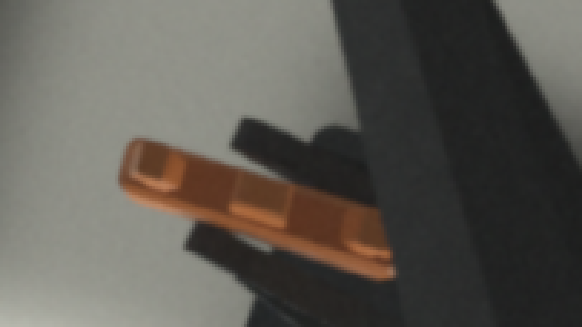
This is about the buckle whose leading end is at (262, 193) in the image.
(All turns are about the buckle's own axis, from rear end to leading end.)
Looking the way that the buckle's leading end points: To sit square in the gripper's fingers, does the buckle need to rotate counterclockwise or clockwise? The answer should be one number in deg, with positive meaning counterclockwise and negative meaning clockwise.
9
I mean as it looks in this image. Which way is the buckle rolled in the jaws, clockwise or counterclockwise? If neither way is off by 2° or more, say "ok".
counterclockwise
